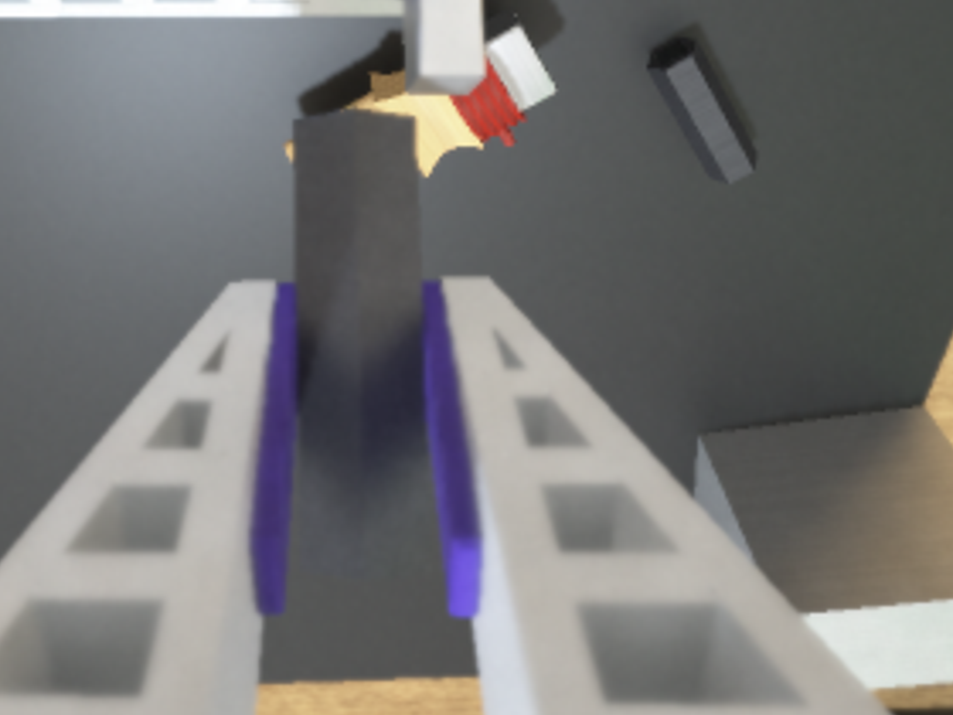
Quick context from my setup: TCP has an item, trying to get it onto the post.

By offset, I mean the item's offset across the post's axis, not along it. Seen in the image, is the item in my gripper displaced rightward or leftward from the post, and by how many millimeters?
Leftward, 9 mm
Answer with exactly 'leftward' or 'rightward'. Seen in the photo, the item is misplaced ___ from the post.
leftward
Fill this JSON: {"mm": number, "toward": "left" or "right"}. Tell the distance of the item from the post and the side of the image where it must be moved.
{"mm": 9, "toward": "right"}
